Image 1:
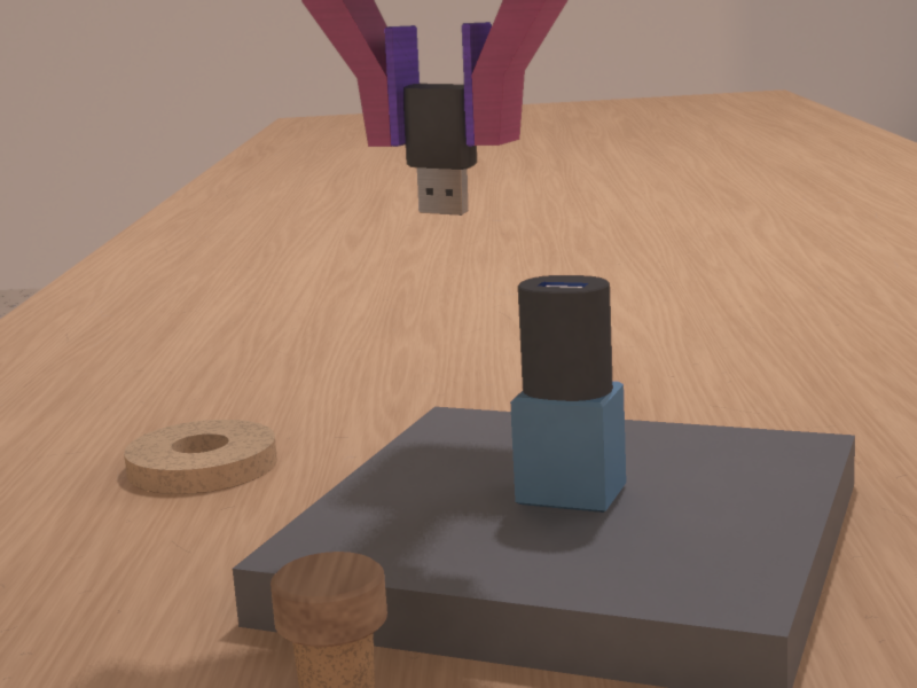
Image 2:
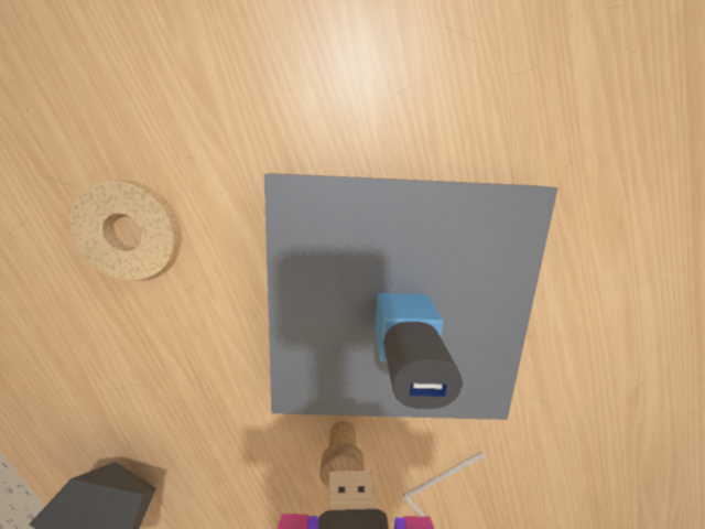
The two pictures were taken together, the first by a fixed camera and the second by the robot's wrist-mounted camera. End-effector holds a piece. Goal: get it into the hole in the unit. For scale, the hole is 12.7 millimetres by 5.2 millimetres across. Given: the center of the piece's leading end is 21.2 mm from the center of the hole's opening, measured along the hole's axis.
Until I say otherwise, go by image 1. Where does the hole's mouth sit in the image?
(562, 284)
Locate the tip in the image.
(443, 212)
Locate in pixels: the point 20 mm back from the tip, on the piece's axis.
(440, 133)
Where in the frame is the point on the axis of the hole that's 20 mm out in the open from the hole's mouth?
(559, 208)
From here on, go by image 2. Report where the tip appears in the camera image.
(349, 476)
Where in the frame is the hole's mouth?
(428, 390)
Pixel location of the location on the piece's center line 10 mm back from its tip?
(351, 512)
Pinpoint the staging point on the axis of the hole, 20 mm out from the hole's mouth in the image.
(444, 436)
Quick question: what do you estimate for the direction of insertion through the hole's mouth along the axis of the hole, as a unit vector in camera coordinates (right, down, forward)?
[-0.02, -0.29, 0.96]
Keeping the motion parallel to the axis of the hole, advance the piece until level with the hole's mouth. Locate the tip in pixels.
(349, 421)
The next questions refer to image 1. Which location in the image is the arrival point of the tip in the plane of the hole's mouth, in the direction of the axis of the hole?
(448, 293)
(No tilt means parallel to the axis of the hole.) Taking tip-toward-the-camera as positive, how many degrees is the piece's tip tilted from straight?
-4 degrees
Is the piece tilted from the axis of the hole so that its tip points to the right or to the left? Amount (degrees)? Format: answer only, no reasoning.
1 degree left
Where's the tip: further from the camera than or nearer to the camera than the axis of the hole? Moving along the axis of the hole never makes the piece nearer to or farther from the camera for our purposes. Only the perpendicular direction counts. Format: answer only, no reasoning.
nearer
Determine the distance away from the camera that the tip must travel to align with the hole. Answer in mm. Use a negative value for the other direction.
3.9
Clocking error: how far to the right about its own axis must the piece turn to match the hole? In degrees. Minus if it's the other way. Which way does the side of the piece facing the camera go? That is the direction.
0
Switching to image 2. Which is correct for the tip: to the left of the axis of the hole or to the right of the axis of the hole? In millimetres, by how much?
28.7 mm left
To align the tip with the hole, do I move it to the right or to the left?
right
